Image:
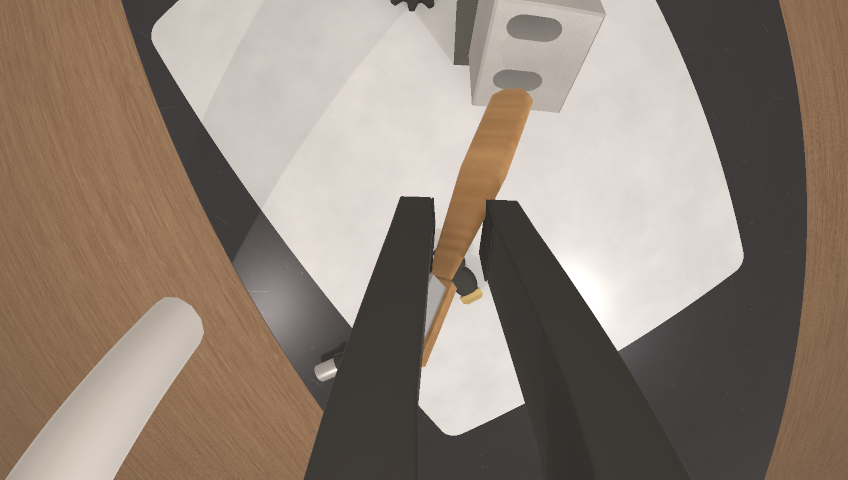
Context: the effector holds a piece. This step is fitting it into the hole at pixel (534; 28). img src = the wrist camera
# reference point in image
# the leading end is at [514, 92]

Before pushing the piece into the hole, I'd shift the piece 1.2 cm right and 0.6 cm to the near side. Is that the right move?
Not yet. Tilt the piece's back end 20° right and 7° to the far side, pivoting on its leading end. Turn it 29° clockwise, as seen from its back end. Then make that move, and push it straight in.
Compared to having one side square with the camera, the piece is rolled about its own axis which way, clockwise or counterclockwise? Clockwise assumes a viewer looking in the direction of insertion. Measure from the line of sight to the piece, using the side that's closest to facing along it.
Counterclockwise
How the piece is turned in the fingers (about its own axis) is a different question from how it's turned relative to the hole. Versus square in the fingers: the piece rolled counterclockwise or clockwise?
Counterclockwise
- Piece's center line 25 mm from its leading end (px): [495, 141]
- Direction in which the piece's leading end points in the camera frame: [0.37, -0.86, 0.36]
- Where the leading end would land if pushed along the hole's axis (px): [507, 42]
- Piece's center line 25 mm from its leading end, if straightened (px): [521, 147]
